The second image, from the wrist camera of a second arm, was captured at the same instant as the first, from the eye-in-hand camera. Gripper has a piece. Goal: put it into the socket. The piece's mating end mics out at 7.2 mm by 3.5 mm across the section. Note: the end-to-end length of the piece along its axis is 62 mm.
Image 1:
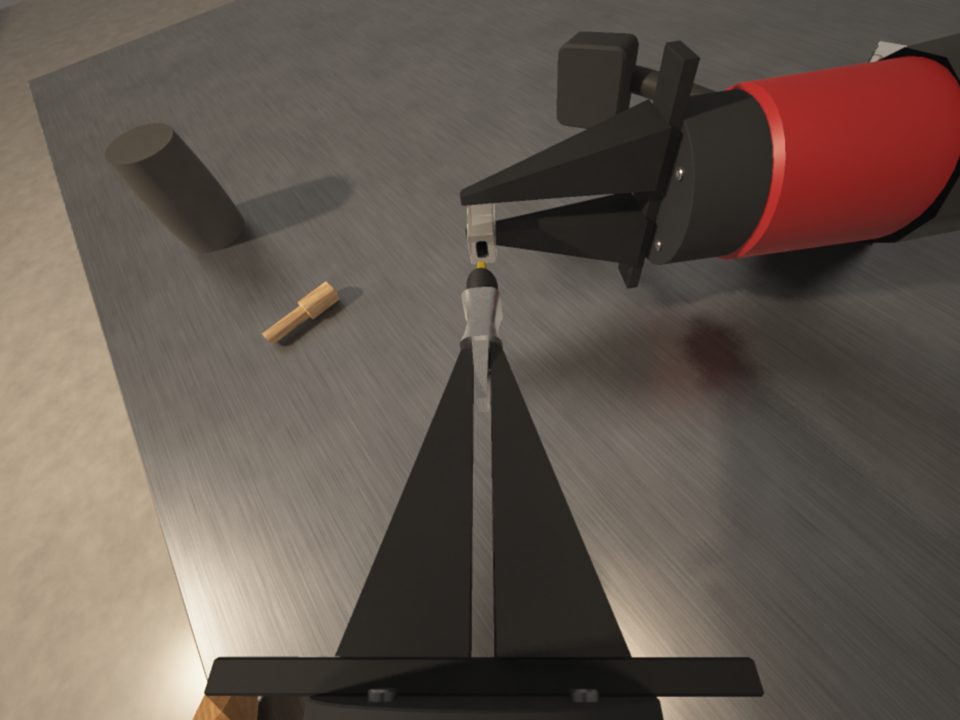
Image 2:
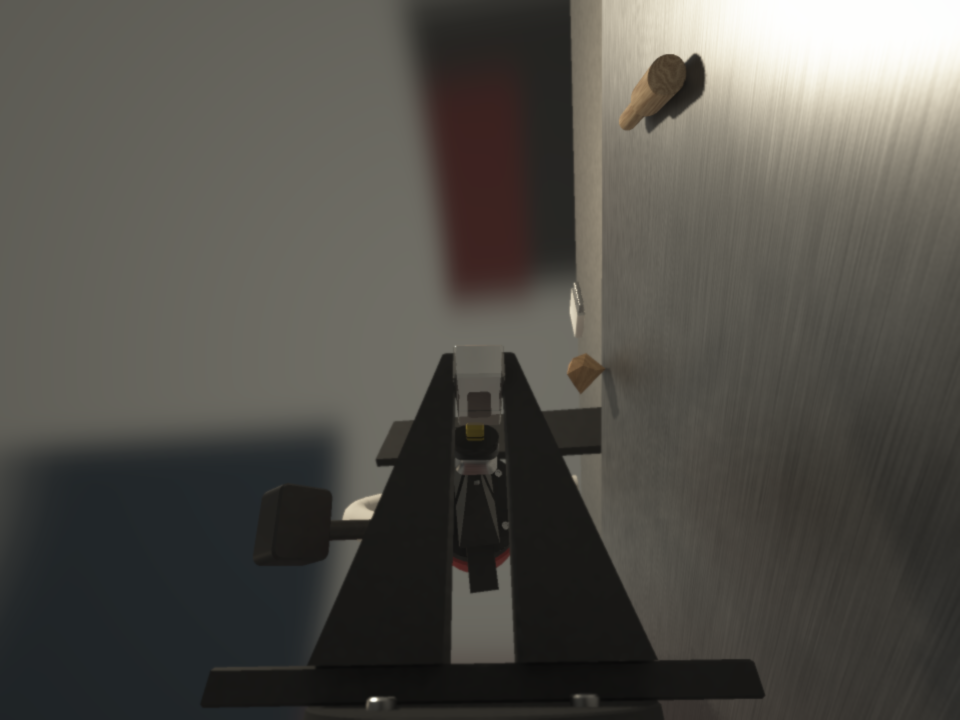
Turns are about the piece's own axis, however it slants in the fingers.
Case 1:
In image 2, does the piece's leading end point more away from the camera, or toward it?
toward

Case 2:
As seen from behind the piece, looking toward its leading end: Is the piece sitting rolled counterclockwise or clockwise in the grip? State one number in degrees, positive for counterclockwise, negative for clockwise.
6

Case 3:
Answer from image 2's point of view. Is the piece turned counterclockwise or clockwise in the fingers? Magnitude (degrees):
clockwise, 6°
